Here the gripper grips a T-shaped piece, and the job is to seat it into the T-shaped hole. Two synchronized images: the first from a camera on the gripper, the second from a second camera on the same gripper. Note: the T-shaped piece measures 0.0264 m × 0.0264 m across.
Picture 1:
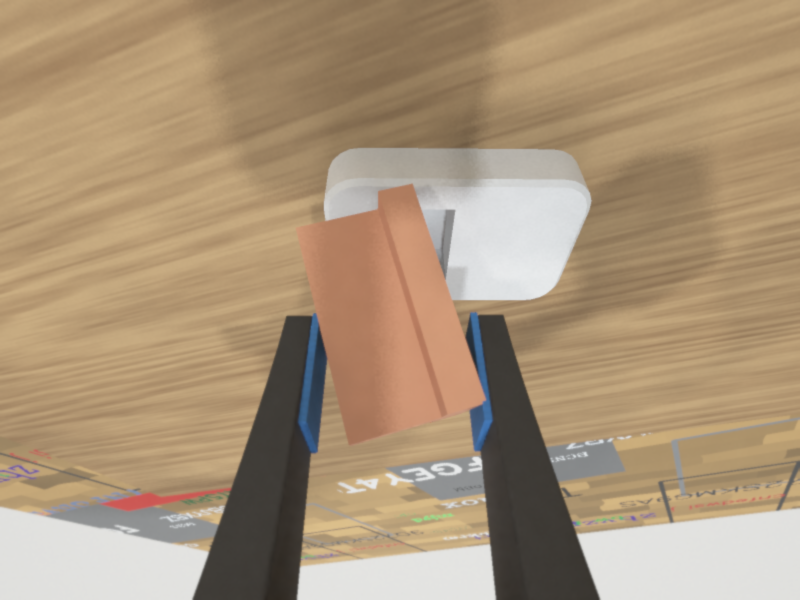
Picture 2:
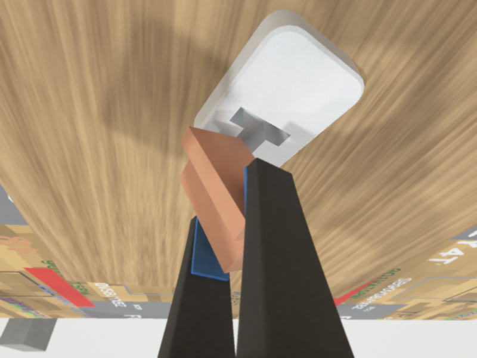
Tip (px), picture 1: (354, 226)
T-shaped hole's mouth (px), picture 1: (401, 247)
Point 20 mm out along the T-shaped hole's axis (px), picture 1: (402, 303)
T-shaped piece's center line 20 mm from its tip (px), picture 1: (376, 303)
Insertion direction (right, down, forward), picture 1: [-0.01, -0.78, 0.62]
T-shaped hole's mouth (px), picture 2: (248, 141)
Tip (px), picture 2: (202, 157)
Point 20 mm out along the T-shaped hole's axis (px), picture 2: (249, 175)
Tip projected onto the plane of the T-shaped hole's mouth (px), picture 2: (203, 141)
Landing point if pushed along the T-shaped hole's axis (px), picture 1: (356, 199)
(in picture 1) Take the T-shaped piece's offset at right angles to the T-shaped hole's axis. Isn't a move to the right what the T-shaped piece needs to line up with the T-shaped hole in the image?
Yes
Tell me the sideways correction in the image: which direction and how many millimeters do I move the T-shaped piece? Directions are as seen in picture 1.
Right, 12.1 mm
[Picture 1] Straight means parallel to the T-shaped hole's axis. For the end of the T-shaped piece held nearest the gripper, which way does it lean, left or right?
right
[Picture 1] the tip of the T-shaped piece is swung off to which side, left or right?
left
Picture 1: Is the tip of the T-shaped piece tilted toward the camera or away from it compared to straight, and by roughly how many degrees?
Toward the camera, 20°
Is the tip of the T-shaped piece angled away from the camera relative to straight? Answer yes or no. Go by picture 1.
no
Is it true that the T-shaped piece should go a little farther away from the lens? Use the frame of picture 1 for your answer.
Yes
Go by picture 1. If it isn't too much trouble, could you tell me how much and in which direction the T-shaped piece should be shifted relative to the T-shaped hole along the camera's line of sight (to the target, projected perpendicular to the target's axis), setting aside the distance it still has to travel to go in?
16.3 mm away from the camera
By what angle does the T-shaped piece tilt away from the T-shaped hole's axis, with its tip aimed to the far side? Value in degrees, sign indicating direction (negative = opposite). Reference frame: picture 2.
3
